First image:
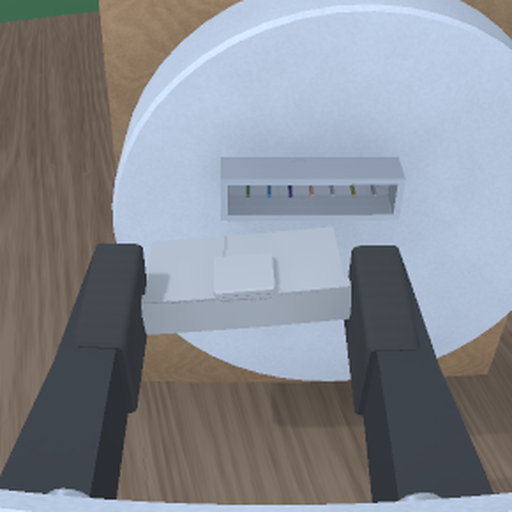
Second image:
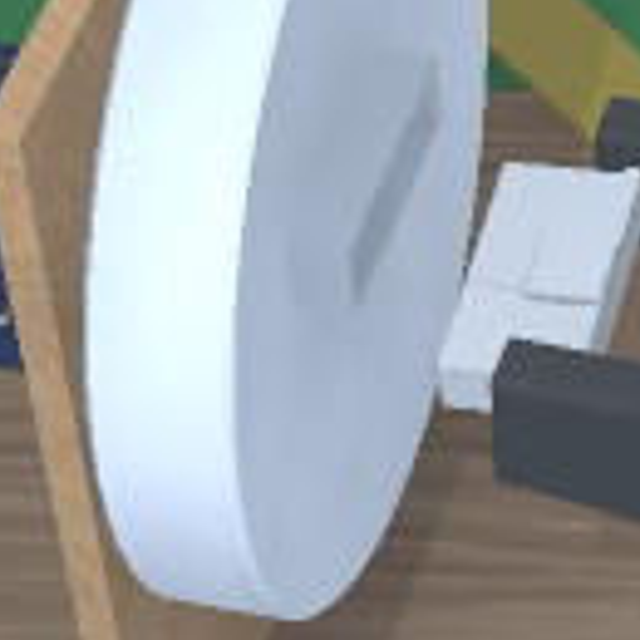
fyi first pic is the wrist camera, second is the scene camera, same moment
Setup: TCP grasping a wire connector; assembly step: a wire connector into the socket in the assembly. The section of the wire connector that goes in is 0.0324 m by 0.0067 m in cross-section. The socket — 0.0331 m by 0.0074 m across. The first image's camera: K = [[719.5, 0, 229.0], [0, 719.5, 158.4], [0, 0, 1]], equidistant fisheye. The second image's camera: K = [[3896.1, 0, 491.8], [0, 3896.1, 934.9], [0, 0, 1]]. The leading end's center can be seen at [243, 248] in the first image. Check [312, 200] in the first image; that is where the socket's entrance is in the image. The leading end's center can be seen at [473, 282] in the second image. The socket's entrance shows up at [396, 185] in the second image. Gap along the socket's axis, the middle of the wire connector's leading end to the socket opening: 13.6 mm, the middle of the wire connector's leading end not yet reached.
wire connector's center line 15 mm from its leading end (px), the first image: [246, 304]
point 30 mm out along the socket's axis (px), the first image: [327, 310]
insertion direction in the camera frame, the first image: [0.01, -0.55, 0.83]
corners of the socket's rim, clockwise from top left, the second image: [434, 71], [438, 118], [357, 301], [352, 254]
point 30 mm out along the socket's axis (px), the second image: [638, 222]
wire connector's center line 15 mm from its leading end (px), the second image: [597, 295]
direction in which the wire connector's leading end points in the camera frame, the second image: [-0.96, -0.14, 0.24]
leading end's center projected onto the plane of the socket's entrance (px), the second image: [363, 264]
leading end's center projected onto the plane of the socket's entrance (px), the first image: [243, 203]
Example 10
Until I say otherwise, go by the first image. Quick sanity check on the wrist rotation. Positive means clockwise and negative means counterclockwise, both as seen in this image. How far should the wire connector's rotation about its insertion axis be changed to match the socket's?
5°
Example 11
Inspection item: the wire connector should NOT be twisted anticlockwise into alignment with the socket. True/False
True
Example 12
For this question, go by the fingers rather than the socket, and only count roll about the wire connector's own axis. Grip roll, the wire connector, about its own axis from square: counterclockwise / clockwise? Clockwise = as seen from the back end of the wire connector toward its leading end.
counterclockwise
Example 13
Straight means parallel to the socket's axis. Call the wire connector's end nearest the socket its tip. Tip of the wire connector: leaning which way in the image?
Left
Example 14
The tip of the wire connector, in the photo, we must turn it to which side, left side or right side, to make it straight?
right
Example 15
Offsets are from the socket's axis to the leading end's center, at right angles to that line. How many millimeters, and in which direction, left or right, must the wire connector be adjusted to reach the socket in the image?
13.5 mm, right
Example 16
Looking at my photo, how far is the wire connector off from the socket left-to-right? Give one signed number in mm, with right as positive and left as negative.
-13.5 mm
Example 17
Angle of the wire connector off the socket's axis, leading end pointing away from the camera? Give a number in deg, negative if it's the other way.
3
